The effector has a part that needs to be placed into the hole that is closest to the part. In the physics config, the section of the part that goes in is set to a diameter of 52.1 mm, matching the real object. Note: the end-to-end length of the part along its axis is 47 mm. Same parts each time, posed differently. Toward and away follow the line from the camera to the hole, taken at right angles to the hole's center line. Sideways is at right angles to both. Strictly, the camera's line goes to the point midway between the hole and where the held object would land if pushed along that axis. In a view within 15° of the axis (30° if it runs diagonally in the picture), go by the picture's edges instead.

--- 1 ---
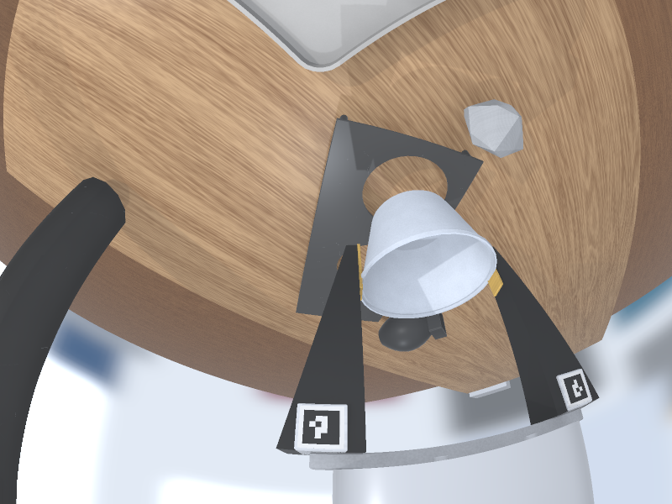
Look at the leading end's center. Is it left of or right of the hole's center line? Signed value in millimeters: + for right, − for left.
-1.5
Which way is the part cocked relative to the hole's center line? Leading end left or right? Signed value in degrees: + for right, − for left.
-2.6
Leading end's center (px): (411, 222)
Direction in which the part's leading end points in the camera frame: [-0.04, -0.77, 0.64]

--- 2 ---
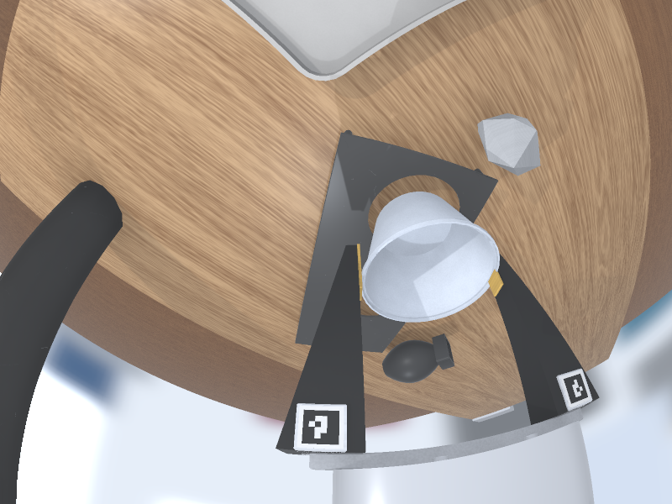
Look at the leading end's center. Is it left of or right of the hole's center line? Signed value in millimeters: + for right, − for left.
-2.3
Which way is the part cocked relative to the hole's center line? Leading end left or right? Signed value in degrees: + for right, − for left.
-1.2
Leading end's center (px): (414, 226)
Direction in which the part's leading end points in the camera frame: [0.00, -0.69, 0.72]

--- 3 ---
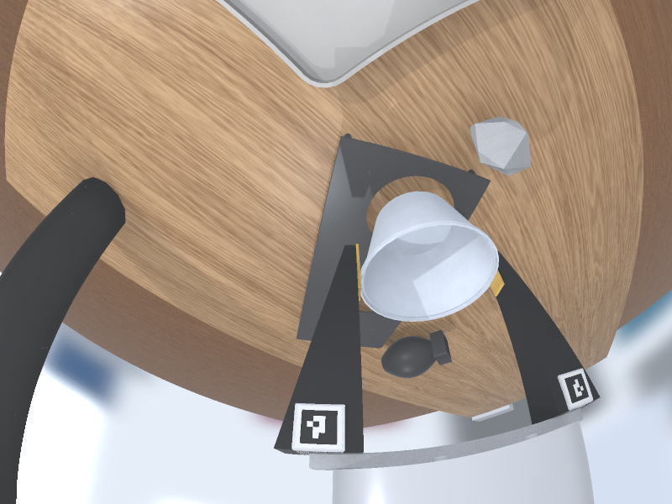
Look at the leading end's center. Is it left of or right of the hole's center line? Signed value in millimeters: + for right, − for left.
0.0
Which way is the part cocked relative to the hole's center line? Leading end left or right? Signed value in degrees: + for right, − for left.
0.0
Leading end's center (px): (414, 225)
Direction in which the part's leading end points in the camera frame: [0.01, -0.70, 0.71]

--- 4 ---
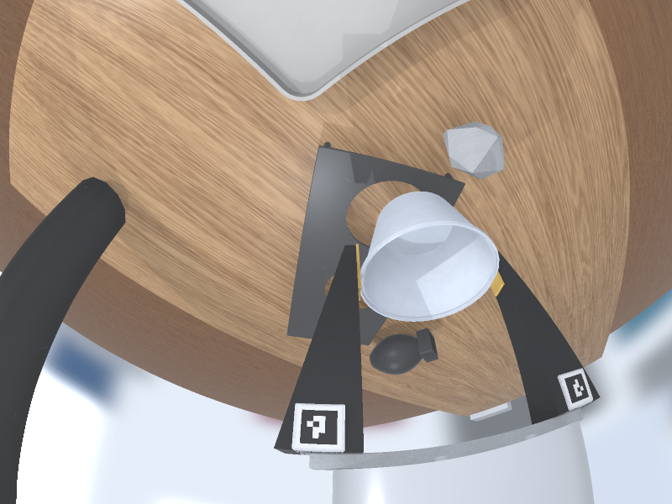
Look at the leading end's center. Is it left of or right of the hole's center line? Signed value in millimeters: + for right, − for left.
16.4
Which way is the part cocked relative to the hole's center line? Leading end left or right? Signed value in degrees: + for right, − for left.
0.9
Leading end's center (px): (415, 225)
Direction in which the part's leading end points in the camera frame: [0.03, -0.70, 0.71]

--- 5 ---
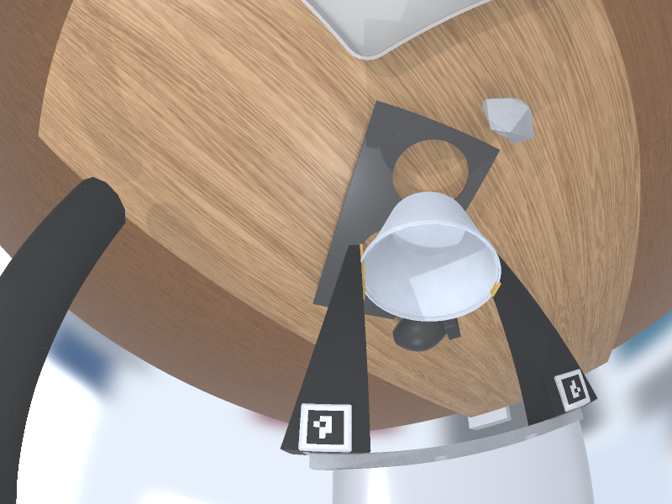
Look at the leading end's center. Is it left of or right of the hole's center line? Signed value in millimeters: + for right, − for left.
-15.3
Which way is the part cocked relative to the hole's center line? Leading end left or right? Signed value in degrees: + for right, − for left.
8.6
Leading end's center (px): (428, 226)
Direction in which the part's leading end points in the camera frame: [0.22, -0.70, 0.68]

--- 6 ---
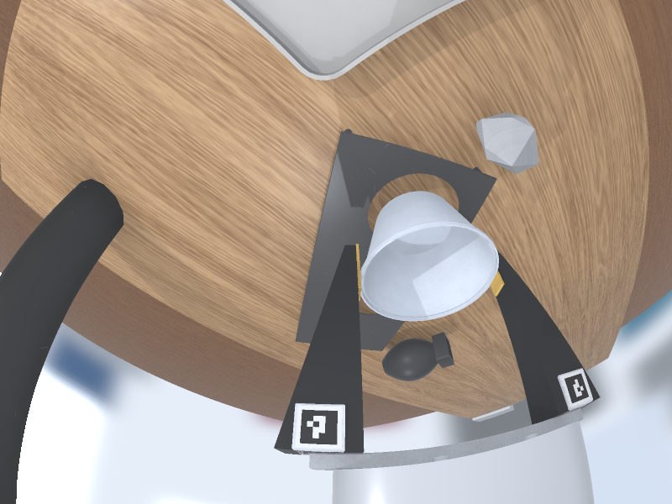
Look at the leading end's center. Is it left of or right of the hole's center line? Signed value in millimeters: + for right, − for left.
-1.9
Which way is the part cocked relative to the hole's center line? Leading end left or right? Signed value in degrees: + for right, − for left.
0.4
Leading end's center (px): (415, 225)
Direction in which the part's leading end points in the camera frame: [0.02, -0.71, 0.70]

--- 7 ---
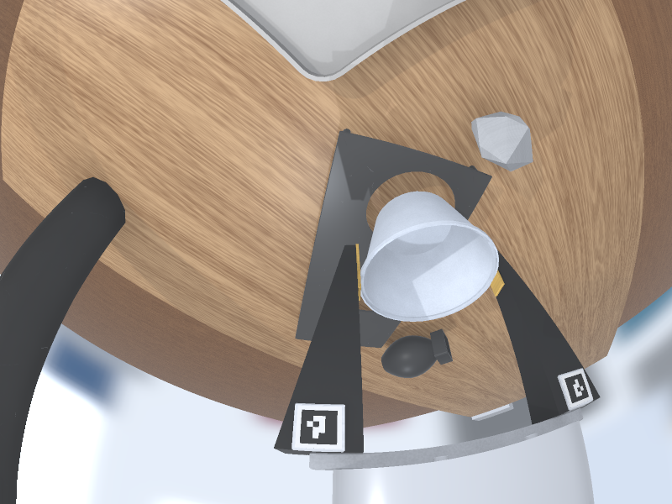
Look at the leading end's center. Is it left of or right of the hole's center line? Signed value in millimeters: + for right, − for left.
-1.1
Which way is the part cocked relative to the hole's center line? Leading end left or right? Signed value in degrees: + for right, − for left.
0.3
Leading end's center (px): (414, 225)
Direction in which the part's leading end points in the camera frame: [0.01, -0.70, 0.71]

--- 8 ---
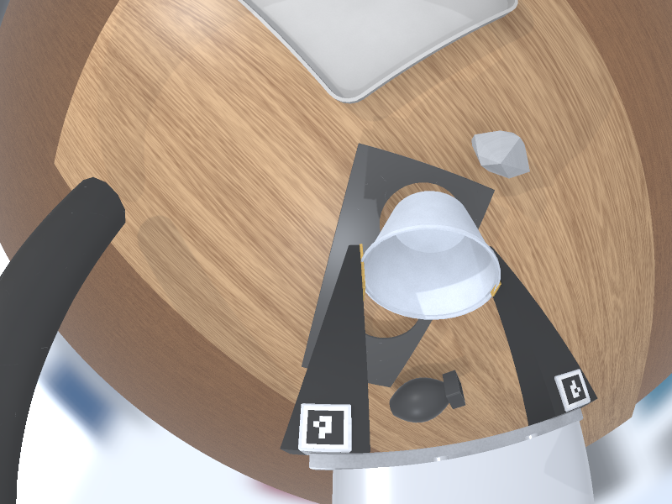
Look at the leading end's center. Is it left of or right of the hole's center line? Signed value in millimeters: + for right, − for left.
5.0
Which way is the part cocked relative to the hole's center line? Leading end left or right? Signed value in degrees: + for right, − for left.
16.2
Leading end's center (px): (430, 224)
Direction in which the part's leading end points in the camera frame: [0.23, -0.73, 0.64]
